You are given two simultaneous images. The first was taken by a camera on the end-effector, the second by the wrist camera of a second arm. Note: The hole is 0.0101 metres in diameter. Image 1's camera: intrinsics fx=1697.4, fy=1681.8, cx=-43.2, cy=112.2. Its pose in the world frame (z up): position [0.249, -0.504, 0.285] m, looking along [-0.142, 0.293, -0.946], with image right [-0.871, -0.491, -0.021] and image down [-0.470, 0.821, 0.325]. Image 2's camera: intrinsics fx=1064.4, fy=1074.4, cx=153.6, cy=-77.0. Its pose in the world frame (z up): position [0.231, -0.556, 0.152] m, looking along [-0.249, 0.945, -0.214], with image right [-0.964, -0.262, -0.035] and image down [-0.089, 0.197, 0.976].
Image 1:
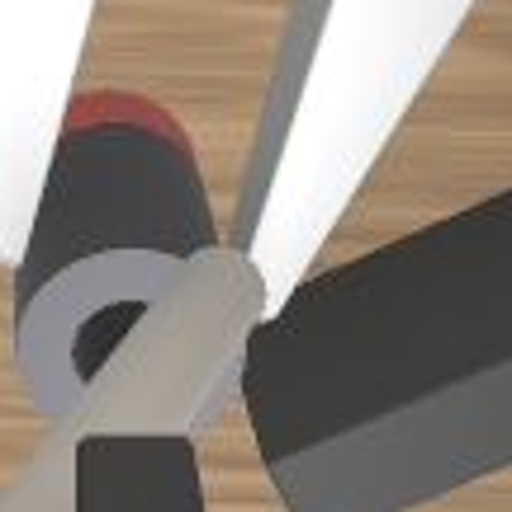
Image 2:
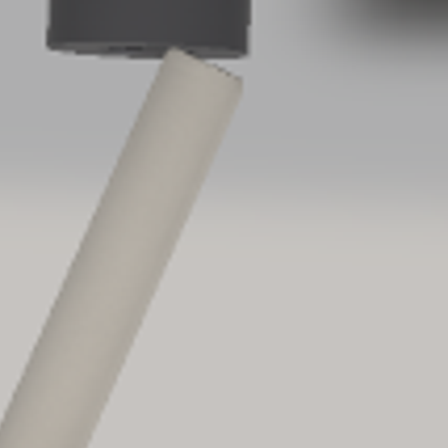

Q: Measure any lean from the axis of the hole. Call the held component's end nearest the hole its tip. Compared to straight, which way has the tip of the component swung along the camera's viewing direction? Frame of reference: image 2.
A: Toward the camera
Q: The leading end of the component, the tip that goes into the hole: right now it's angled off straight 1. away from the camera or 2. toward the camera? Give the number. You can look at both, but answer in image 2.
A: 2
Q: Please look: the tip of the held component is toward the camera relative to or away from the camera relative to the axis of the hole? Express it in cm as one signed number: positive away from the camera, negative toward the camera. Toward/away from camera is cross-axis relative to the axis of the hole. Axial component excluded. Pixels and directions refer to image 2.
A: -0.97
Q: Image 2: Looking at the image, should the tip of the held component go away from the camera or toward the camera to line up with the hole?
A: Away
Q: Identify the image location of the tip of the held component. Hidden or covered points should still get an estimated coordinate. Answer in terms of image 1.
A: (225, 284)
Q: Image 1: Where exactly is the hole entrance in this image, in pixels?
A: (130, 352)
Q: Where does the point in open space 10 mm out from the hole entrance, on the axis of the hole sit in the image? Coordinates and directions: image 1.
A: (137, 405)
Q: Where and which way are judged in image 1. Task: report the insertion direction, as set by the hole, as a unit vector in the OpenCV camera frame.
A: [0.03, -0.34, 0.94]
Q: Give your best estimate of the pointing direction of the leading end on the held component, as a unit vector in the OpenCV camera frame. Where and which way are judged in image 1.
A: [0.42, -0.32, 0.85]
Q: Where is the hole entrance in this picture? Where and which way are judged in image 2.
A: (147, 51)
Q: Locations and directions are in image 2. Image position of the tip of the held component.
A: (208, 63)
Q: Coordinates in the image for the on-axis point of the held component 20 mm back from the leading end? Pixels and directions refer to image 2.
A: (122, 256)
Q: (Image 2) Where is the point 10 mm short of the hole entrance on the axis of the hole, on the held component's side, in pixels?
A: (143, 148)
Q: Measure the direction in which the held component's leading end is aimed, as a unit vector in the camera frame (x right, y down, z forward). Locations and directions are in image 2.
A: [0.41, -0.91, 0.07]
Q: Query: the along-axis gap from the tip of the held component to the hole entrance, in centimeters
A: 0.16
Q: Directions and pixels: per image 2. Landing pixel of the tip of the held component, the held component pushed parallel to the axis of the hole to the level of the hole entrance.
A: (208, 46)
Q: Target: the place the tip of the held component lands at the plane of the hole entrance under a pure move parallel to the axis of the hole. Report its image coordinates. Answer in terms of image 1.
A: (223, 276)
